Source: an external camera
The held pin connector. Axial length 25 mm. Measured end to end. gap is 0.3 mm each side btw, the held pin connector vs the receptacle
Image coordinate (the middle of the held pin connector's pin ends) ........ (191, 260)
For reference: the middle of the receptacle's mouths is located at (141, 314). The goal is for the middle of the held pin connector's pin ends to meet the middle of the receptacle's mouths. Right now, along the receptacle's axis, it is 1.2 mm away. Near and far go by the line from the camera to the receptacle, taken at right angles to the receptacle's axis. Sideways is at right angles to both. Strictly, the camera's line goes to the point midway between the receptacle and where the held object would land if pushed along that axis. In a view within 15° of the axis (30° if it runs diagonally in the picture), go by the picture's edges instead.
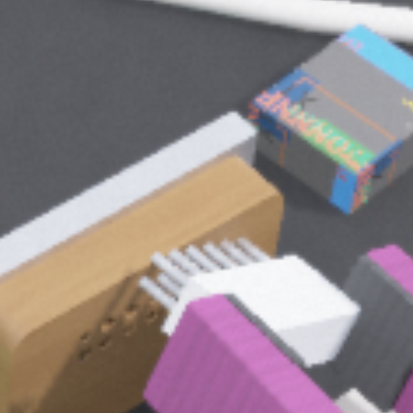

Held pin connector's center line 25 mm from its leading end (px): (296, 346)
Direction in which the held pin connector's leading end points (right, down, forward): [-0.63, -0.57, 0.53]
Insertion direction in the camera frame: [-0.56, -0.61, 0.56]
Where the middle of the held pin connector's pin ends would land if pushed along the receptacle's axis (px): (187, 256)
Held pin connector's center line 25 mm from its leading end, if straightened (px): (287, 352)

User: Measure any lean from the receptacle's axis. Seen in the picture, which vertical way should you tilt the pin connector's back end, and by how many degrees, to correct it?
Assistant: Down, 4.2°

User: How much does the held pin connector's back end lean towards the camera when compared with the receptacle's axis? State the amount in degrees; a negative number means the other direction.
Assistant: -2.2

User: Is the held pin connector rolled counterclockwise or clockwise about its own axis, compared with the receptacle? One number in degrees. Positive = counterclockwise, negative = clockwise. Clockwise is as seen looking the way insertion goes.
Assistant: -28.6

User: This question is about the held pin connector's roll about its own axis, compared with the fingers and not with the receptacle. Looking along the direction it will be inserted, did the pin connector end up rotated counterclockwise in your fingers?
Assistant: No

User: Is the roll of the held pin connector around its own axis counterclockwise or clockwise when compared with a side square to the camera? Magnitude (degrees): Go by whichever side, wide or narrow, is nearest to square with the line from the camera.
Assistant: Counterclockwise, 26.8 degrees
